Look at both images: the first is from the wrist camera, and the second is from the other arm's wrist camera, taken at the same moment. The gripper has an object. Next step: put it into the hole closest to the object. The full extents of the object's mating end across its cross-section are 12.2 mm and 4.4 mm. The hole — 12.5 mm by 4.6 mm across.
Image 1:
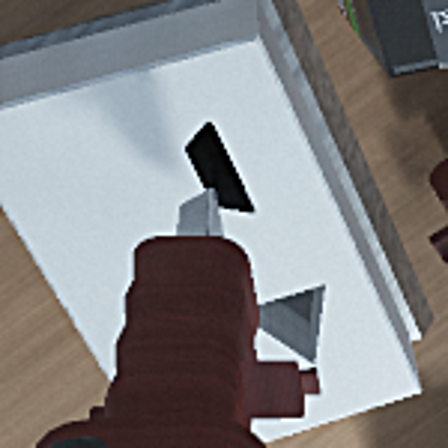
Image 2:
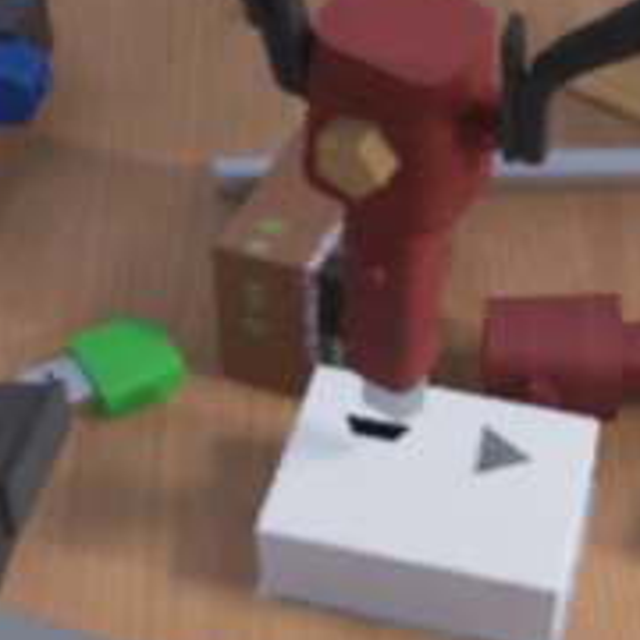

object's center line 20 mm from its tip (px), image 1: (195, 313)
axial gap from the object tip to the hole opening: 11.5 mm
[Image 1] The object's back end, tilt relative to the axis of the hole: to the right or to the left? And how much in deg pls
2.6° left
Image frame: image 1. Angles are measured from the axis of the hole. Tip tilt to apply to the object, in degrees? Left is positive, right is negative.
+2.6°
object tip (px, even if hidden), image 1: (204, 233)
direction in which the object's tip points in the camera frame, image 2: [-0.08, 0.55, 0.83]
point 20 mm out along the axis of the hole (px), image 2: (374, 356)
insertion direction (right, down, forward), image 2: [-0.04, 0.62, 0.78]
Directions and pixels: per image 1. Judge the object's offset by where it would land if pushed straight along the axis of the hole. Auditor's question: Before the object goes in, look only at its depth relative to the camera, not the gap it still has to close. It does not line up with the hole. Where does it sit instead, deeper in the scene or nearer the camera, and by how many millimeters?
Deeper in the scene, 3.9 mm
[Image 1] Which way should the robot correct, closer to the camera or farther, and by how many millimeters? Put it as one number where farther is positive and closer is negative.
-3.9 mm
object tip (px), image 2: (387, 404)
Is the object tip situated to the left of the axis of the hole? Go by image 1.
yes
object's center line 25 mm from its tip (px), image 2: (391, 317)
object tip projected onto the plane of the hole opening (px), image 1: (205, 200)
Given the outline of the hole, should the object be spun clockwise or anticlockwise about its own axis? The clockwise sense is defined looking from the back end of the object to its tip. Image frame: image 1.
anticlockwise
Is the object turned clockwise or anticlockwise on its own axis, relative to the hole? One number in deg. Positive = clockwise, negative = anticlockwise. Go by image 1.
15.9
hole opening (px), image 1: (216, 172)
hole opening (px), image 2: (376, 429)
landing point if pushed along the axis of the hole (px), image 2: (388, 444)
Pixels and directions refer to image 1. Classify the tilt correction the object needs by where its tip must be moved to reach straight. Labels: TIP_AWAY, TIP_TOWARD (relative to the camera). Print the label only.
TIP_AWAY
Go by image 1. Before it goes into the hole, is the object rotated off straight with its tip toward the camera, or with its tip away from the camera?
It's rotated with its tip toward the camera.
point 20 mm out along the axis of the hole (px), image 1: (217, 231)
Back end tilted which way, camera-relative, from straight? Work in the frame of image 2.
Toward the camera.
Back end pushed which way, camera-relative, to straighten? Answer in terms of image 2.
Away from the camera.
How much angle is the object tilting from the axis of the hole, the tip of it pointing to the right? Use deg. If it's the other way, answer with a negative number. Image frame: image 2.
-2.0
